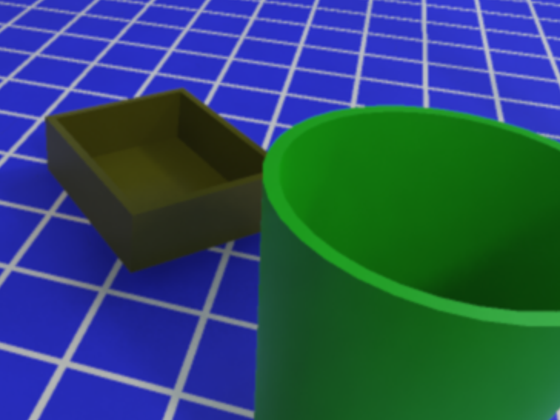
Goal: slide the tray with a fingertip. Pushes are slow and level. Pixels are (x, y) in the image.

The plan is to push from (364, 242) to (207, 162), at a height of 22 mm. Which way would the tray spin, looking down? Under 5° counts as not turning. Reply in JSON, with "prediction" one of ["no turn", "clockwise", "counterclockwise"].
{"prediction": "counterclockwise"}
